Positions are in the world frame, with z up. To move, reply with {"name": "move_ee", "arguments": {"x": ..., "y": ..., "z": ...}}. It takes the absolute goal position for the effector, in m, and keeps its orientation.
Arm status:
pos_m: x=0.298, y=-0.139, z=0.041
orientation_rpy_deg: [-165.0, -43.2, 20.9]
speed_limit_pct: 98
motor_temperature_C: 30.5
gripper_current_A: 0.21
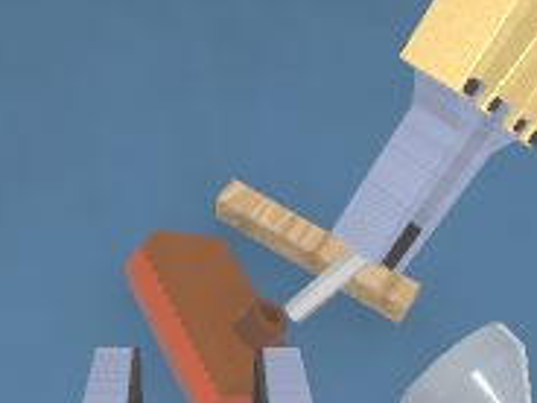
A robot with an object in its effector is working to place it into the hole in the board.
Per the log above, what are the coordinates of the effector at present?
x=0.298, y=-0.139, z=0.041
